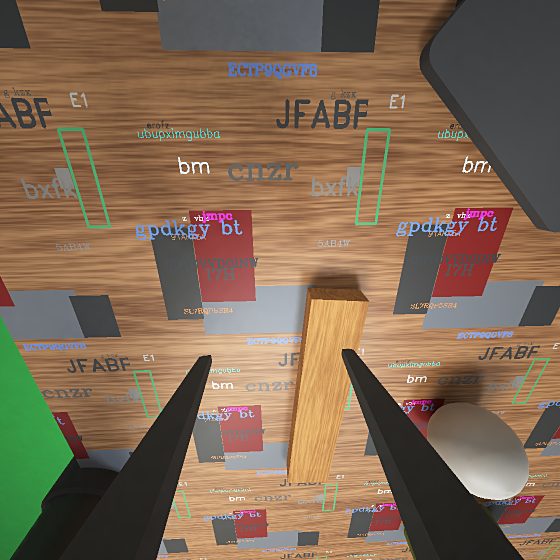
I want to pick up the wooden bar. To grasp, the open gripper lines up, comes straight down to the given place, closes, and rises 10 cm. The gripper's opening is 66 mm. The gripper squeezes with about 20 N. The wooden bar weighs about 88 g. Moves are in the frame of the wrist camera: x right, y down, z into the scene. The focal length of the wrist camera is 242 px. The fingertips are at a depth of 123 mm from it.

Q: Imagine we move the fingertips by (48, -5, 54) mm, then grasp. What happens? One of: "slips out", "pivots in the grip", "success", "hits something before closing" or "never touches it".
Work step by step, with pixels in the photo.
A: Open fingertips: (298, 326) and (388, 322)
Their height above the table: 12 mm
Way in: clear.
The fingers overlap it by 7 mm from their tips.
Width at the pads: 39 mm
Once gripped, the pads press on it about 10° from head-on.
Weight: about 88 g
Center of mass: (318, 400), 77 mm horizontally from the middle of where it's gripped
The pads can hold that.
Answer: success
